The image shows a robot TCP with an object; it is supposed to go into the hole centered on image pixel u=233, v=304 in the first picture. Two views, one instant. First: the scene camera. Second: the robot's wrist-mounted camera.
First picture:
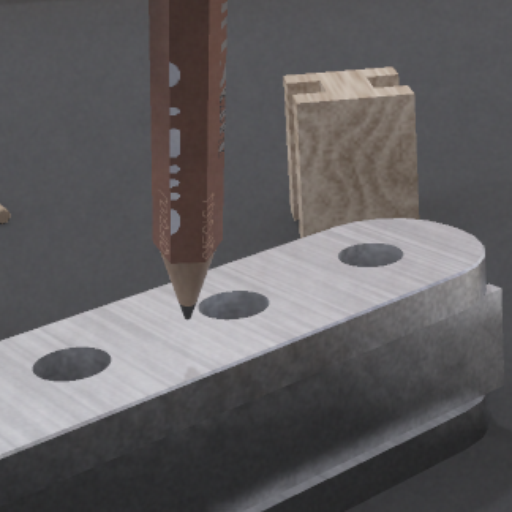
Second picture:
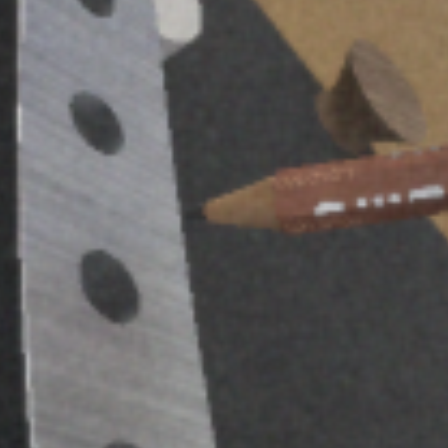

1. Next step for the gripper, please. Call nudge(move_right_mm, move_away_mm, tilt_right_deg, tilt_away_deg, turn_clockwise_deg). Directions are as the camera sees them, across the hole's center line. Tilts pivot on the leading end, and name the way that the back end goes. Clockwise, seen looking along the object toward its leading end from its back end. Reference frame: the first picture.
nudge(7.3, 18.4, -3, 25, 0)
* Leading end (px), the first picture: [187, 317]
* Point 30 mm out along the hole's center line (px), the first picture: [223, 127]
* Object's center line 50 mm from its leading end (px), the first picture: [188, 53]
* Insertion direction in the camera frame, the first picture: [0.05, 0.99, 0.15]
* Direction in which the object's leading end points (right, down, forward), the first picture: [-0.06, 0.83, 0.55]
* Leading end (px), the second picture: [184, 215]
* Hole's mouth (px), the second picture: [97, 123]
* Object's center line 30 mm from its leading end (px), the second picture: [373, 189]
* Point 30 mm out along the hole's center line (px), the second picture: [232, 25]
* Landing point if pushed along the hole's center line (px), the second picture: [156, 233]
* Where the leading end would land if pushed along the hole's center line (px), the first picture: [190, 357]
